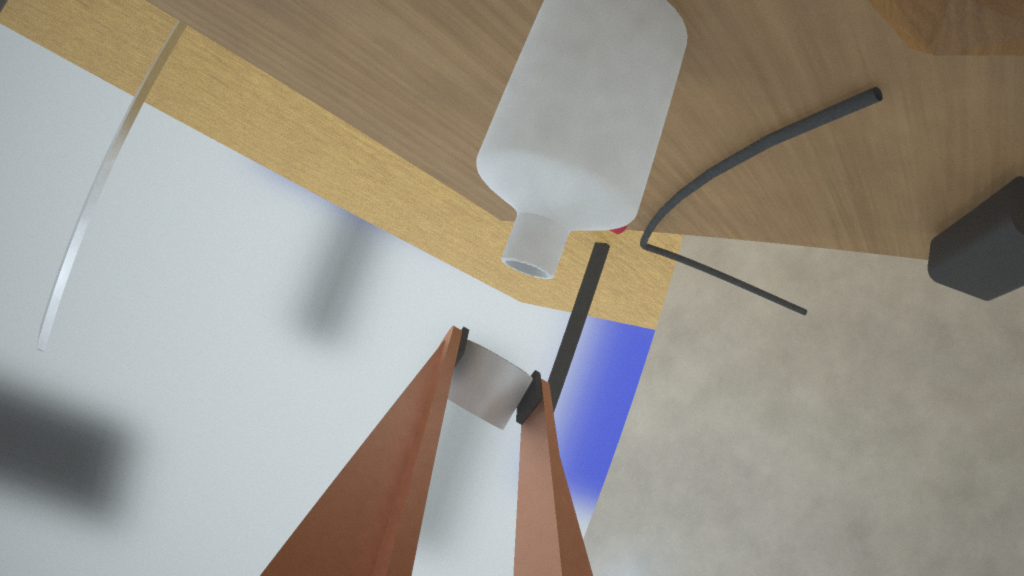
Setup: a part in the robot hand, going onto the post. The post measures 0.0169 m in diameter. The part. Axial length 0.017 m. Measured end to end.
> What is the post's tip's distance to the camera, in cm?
17.7 cm
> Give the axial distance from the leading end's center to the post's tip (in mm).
28.6 mm
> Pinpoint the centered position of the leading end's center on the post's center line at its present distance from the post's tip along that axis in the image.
(495, 358)
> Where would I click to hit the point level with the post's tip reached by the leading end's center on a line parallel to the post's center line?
(531, 267)
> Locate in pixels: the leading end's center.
(498, 358)
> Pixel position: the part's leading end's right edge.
(533, 378)
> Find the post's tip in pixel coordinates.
(526, 269)
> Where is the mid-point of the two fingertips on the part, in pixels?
(493, 362)
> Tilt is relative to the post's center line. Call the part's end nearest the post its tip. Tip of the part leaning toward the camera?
No
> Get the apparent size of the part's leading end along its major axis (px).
79 px
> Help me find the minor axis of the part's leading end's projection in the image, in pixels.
6 px
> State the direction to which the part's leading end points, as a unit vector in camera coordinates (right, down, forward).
[0.49, -0.84, 0.21]
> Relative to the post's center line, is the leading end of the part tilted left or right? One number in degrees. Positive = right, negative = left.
10
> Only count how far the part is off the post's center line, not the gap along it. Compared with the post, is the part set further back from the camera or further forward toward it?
Further forward
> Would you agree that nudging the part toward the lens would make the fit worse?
Yes
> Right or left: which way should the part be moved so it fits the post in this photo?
left
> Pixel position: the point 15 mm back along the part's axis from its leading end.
(472, 403)
